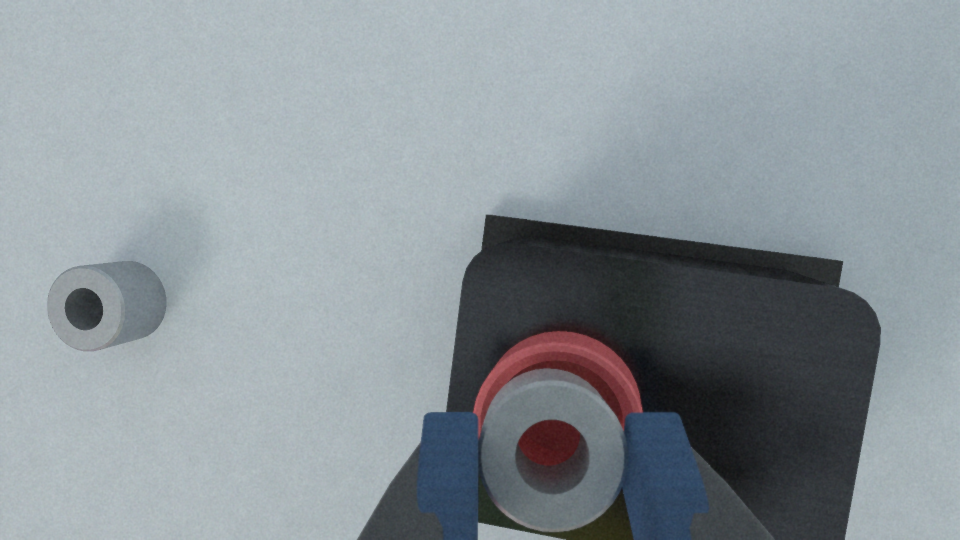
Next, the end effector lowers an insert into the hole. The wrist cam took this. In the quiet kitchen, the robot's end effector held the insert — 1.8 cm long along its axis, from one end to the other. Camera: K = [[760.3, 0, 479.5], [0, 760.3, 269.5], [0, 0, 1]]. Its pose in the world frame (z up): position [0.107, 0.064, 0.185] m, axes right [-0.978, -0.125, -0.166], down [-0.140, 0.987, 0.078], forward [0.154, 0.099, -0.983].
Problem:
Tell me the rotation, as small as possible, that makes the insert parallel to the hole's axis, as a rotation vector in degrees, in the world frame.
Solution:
[-7, 5, 0]

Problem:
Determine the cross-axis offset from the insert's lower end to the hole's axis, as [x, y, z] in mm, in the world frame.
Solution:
[-1.1, 0.0, 0.0]

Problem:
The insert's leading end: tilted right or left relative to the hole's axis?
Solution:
Left

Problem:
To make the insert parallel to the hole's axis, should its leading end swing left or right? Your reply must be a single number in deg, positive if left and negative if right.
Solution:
-4

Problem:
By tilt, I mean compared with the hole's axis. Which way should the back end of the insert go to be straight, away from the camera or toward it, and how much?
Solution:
Away from the camera, 8 degrees.

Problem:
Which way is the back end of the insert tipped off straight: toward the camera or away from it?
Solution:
The back end is tipped toward the camera.

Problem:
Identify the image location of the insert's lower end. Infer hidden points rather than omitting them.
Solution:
(548,433)

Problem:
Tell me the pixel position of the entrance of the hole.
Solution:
(556,428)

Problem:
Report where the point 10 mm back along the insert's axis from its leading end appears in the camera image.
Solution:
(550,445)

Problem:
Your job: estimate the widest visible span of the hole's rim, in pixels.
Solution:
134

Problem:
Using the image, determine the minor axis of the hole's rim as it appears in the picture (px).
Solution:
128

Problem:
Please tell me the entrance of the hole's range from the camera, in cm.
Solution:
13.3 cm

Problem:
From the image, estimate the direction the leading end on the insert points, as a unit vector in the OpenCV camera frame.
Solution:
[0.06, 0.03, 1.00]

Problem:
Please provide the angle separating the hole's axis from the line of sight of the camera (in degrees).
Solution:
17

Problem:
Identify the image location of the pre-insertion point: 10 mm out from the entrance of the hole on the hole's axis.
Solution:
(552,446)

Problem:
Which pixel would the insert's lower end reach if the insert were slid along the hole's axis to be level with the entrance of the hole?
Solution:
(550,426)

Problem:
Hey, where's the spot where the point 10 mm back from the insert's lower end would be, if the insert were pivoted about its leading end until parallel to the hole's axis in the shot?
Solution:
(543,452)
